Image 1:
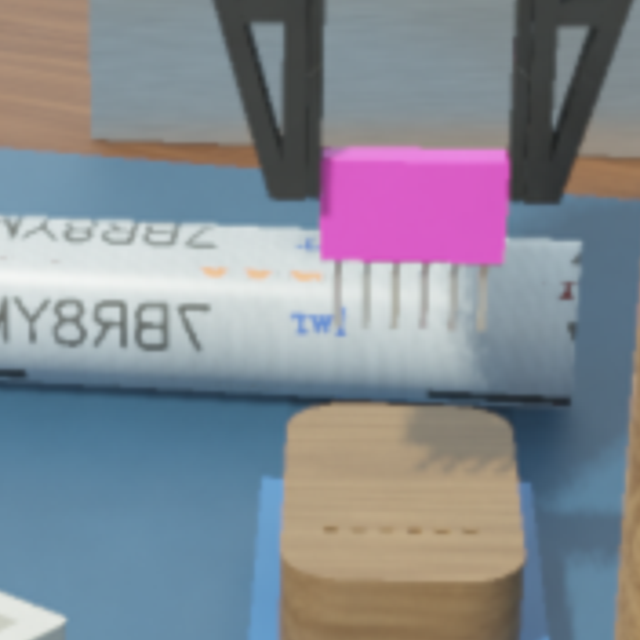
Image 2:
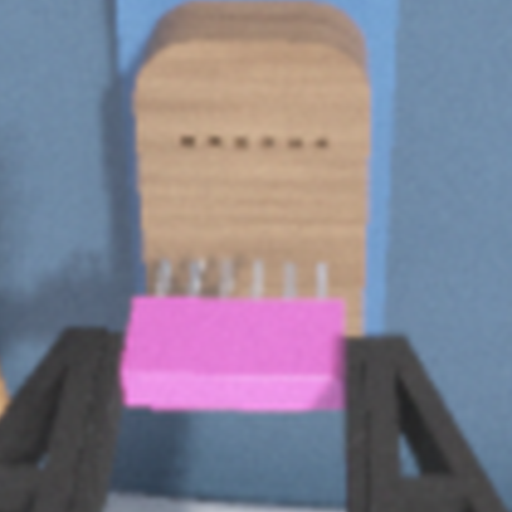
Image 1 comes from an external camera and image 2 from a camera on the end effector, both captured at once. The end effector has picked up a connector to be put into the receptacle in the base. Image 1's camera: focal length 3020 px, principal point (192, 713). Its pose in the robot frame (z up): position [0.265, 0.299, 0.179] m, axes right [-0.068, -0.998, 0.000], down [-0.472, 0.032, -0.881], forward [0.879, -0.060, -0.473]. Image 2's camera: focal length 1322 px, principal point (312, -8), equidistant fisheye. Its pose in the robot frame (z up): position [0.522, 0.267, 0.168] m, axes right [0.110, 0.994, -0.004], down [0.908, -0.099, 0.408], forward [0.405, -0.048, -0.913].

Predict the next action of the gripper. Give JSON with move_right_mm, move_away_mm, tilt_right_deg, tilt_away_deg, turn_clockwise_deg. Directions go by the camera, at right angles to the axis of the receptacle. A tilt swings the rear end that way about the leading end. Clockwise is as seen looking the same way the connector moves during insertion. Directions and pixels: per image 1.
{"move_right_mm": -0.1, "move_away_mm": -0.1, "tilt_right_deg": 0, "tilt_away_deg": -1, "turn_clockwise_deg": 0}
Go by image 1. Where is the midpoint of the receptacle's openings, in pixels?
(400, 529)
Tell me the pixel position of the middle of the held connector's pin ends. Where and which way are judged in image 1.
(408, 327)
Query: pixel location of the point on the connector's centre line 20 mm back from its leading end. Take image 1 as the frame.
(414, 167)
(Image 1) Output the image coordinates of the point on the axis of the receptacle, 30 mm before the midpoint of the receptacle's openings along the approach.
(408, 303)
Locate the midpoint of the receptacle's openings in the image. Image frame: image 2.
(254, 143)
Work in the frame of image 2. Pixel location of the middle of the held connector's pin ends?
(243, 265)
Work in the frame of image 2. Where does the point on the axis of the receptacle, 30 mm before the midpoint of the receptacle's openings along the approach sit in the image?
(242, 281)
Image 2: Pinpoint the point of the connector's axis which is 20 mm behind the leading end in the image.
(233, 383)
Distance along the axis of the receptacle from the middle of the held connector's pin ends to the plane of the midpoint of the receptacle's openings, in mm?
27 mm
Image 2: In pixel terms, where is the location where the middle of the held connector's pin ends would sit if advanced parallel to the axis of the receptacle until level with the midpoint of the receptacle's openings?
(253, 144)
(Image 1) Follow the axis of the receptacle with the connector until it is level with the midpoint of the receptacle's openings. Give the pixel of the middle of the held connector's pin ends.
(401, 529)
